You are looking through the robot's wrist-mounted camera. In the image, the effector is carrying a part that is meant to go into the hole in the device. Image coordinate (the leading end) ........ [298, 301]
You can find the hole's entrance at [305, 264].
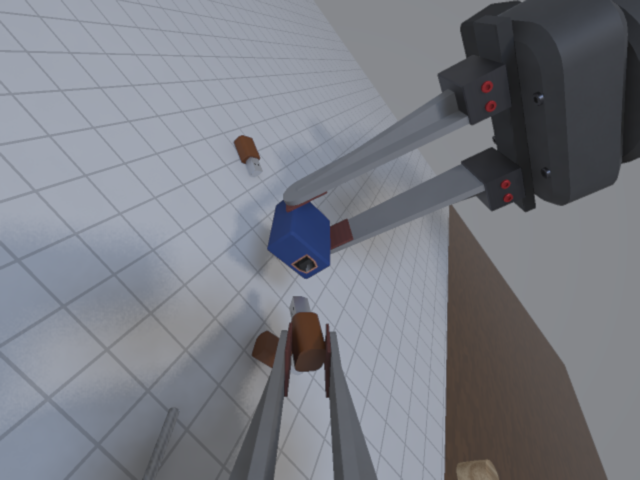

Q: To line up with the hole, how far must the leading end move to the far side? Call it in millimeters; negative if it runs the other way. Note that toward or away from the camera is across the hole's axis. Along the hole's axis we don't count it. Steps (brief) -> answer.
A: Leading end at [298, 301], hole at [305, 264]
Gap along the axis ≈ 12.0 mm
Pushed straight in, it lands at [300, 282]
Its miss has a component of 18.0 px to the far side
Scale that way ≈ 1.46 px/mm
Offset = 18.0 / 1.46 = 12.3 mm
=> -12.3

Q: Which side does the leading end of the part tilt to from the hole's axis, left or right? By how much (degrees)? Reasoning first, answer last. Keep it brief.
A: Leading end at [298, 301]
30 mm back along its center line: [310, 359]
If it were straight, that would be at [293, 362]
The difference has a component of 16.7 px right
At about 2.56 px/mm, that's 16.7 / 2.56 = 6.5 mm
Its back end leans asin(6.5 / 30) = 13° that way, so its leading end points left
=> 13° left

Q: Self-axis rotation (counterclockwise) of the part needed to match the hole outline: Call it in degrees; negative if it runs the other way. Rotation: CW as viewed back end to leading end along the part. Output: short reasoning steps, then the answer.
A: Across its leading end, its midline runs from [290, 301] to [306, 302]
Matched to the hole, that would run from [293, 298] to [303, 305]
So it's rolled about 34° counterclockwise
=> -34

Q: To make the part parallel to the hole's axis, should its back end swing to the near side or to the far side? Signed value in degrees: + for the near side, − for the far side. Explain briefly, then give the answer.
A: Leading end at [298, 301]
30 mm back along its center line: [310, 359]
If it were straight, that would be at [293, 362]
The difference has a component of 2.6 px to the near side
At about 1.35 px/mm, that's 2.6 / 1.35 = 1.9 mm
Its back end leans asin(1.9 / 30) = 4° that way, so its leading end points to the far side
=> -4

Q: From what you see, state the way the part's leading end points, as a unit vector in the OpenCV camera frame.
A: [-0.21, -0.60, 0.78]

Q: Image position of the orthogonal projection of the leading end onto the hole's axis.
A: [304, 284]
